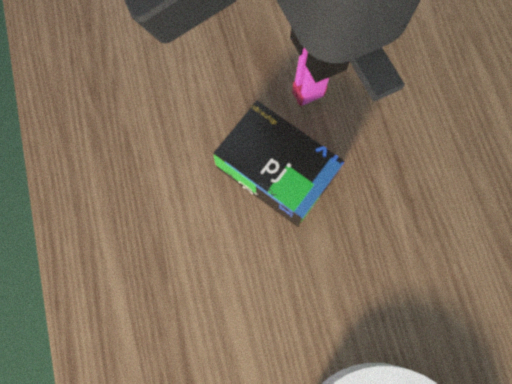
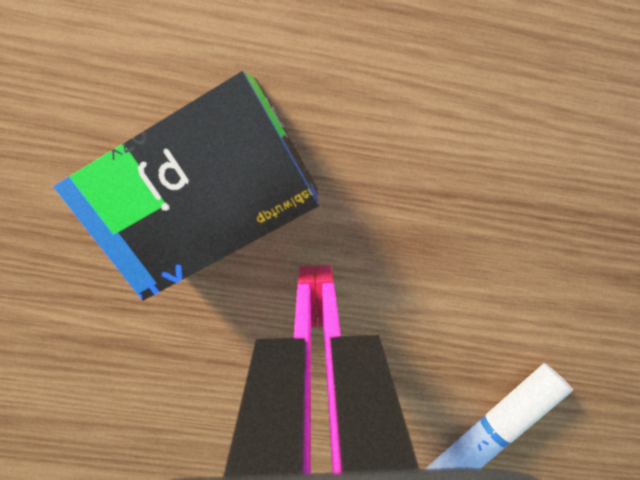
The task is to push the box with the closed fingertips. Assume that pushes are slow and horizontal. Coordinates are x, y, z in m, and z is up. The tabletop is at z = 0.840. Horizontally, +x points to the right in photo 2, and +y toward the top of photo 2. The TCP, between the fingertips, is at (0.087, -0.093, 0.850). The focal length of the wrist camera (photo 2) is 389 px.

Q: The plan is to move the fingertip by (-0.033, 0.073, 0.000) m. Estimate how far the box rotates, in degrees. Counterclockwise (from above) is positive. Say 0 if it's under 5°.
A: 54

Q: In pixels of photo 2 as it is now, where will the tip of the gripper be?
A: (228, 113)

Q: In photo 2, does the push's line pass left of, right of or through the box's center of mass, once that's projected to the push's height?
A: Right of it
